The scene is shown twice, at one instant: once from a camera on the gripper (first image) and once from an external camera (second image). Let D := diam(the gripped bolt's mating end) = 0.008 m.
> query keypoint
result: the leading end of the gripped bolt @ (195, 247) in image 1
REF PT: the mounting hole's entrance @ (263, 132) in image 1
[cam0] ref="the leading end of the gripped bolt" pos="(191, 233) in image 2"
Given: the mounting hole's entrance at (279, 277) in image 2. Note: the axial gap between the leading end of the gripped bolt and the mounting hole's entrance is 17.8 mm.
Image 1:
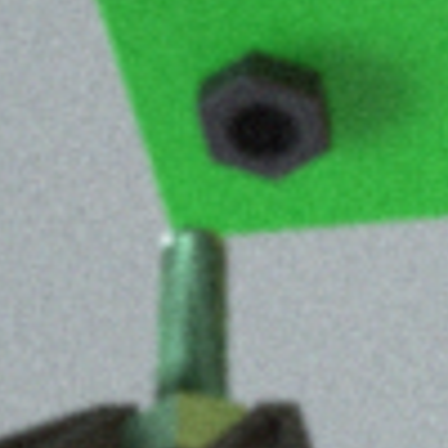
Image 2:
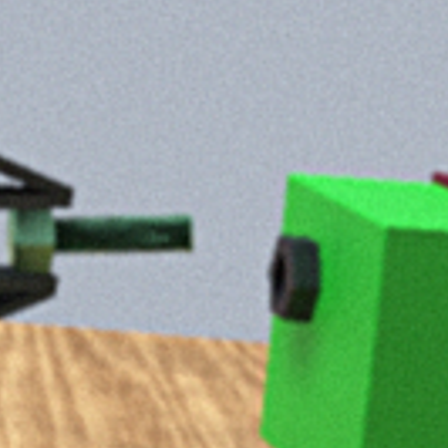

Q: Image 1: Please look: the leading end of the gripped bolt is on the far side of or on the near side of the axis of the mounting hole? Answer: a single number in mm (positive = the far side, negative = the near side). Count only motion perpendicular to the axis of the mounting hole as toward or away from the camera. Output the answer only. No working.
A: 4.6
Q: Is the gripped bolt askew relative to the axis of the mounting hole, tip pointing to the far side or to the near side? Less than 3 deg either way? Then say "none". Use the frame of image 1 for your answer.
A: none
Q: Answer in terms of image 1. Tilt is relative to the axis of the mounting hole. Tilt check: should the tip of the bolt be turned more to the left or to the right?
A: right
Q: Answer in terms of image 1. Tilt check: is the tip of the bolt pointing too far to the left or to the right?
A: left
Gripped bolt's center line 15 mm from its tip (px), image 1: (193, 344)
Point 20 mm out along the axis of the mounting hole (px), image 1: (248, 239)
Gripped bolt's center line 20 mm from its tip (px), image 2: (87, 235)
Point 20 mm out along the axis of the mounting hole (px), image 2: (179, 271)
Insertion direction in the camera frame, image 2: [0.96, 0.05, 0.26]
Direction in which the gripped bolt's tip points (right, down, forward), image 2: [0.98, -0.03, 0.18]
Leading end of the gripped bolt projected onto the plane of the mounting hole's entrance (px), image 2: (280, 239)
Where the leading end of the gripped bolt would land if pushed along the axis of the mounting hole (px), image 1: (212, 152)
